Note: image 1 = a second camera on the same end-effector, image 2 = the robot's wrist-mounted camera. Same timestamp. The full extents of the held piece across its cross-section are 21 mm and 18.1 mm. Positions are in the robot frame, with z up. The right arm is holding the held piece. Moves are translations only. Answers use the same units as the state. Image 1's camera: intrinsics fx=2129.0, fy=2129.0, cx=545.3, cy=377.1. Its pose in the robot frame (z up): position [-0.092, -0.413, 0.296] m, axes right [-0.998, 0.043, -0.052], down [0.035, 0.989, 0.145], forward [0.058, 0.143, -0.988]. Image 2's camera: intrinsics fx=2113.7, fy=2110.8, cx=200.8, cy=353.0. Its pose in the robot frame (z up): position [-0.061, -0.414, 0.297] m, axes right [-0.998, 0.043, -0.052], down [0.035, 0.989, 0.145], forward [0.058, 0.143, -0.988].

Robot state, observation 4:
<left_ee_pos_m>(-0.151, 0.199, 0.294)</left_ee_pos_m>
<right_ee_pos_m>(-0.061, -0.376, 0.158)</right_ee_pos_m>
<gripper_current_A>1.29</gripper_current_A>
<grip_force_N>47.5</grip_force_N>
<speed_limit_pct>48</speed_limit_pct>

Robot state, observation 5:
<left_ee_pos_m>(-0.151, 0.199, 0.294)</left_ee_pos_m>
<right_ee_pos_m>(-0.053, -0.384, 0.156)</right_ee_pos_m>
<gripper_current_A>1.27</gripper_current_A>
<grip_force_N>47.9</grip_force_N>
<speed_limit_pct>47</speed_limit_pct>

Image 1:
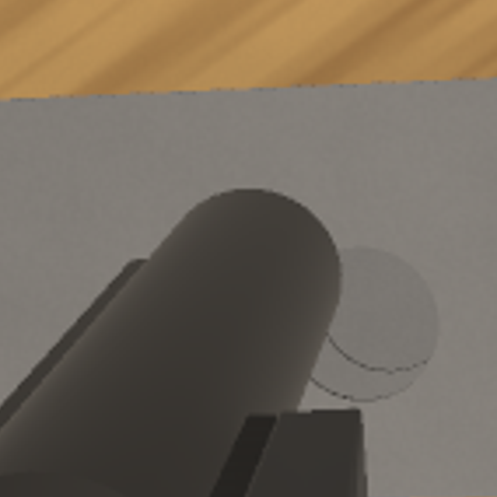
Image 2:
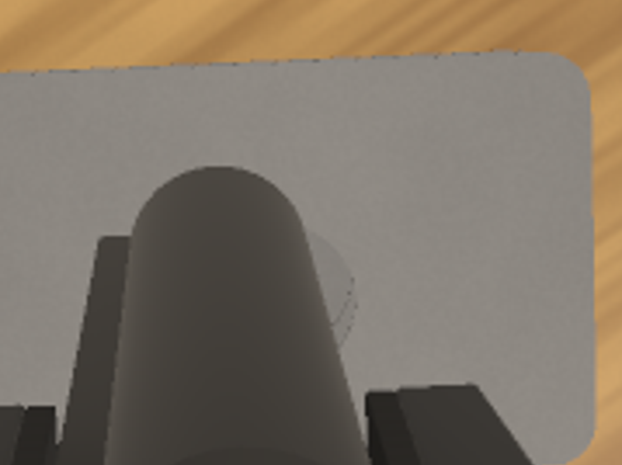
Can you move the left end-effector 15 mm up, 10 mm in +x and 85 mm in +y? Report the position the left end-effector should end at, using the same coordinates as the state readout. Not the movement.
(-0.141, 0.284, 0.309)
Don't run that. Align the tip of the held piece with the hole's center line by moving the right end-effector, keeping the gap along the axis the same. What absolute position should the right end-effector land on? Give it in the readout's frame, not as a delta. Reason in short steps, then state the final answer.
Now at (-0.053, -0.384, 0.156)
Move by (-0.005, 0.010, 0.000)
x: -0.053 - 0.005 = -0.058
y: -0.384 + 0.010 = -0.374
z: 0.156 + 0.000 = 0.156
Final answer: (-0.058, -0.374, 0.156)
